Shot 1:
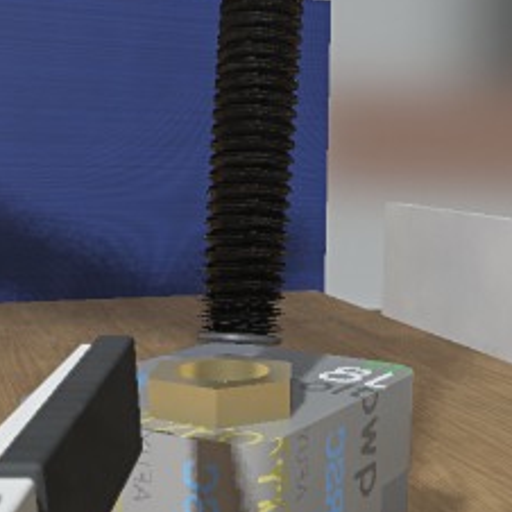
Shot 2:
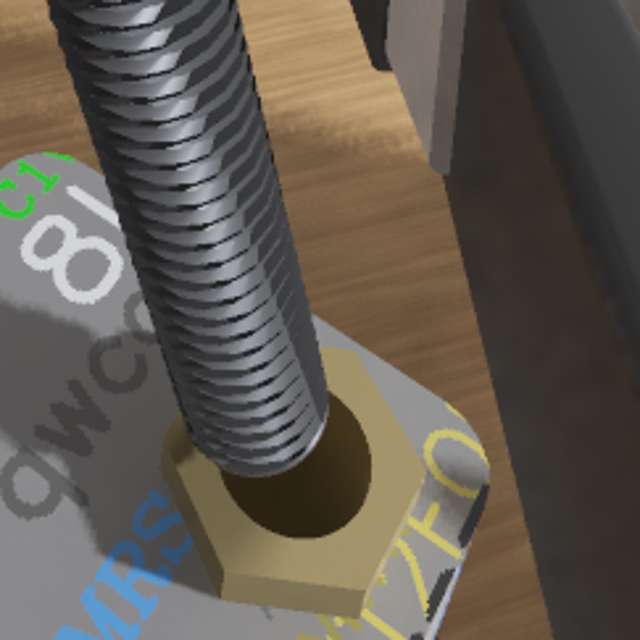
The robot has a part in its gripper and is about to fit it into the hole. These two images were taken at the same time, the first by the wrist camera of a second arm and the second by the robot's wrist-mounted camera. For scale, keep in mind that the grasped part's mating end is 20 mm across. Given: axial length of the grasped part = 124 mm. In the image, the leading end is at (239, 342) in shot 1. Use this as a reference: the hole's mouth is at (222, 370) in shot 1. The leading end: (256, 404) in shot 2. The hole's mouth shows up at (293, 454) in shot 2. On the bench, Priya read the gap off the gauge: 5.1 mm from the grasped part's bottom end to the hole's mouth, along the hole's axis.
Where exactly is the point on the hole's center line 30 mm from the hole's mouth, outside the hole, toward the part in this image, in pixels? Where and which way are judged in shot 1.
(223, 235)
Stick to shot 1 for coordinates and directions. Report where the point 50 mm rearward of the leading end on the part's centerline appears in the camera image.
(254, 126)
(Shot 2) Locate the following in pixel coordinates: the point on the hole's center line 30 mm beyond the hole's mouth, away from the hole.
(317, 336)
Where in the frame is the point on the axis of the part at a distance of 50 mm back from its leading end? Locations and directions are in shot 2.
(188, 164)
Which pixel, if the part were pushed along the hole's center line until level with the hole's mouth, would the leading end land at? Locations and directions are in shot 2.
(253, 423)
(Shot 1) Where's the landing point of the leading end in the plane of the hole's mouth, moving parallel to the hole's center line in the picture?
(239, 364)
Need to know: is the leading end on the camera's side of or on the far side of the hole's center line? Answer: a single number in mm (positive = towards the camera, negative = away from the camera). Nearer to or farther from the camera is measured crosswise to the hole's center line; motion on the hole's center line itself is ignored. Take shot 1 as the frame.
-5.1
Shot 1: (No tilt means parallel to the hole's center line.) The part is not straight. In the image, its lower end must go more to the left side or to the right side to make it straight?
right
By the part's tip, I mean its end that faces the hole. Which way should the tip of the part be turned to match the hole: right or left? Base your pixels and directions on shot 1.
Right
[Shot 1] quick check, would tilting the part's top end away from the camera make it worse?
yes
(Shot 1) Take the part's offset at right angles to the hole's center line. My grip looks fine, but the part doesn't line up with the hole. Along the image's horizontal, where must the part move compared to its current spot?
To the left of it.
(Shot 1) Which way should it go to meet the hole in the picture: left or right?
Left
